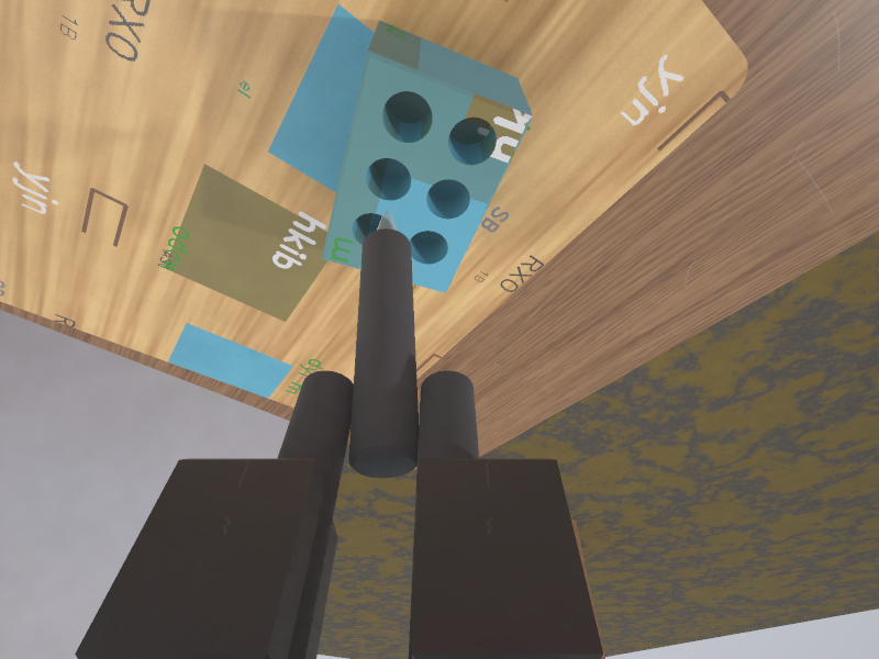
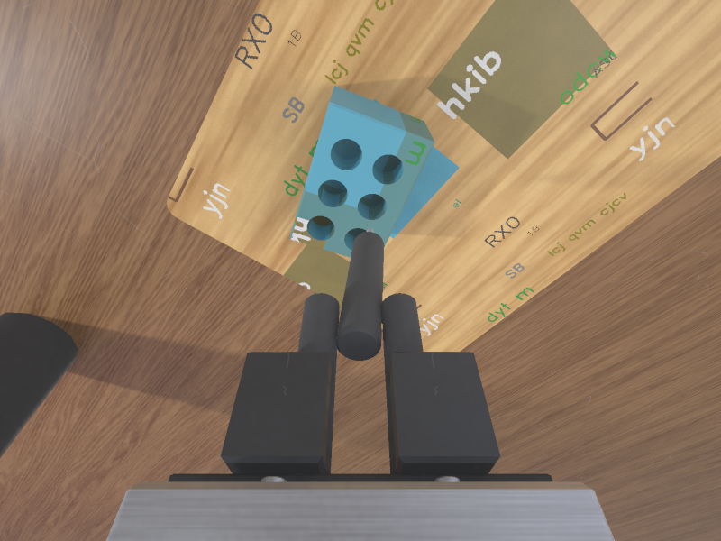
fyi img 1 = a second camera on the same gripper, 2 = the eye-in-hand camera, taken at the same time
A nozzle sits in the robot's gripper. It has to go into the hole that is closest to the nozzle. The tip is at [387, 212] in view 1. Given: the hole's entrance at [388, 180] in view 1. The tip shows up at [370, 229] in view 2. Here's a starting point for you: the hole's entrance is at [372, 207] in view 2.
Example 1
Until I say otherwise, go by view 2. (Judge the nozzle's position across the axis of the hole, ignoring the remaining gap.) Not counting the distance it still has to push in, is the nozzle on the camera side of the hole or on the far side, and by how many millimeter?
On the far side, 0.6 mm.
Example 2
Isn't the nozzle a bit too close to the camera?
No
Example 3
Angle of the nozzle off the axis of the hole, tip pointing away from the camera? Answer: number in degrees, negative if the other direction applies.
+5
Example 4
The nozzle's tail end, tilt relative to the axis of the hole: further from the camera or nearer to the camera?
Nearer
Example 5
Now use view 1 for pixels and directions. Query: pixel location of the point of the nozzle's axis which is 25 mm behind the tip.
[386, 266]
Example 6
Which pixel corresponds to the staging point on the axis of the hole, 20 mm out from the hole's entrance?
[383, 210]
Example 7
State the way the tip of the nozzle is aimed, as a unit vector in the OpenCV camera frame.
[-0.07, -0.77, 0.64]
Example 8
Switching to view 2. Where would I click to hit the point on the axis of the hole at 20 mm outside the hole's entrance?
[372, 225]
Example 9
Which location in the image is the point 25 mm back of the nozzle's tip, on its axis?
[367, 253]
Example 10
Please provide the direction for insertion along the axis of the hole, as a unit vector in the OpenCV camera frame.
[0.00, -0.59, 0.80]
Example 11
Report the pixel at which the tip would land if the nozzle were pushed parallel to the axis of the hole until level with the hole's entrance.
[369, 208]
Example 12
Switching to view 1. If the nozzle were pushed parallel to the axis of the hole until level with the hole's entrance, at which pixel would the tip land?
[392, 178]
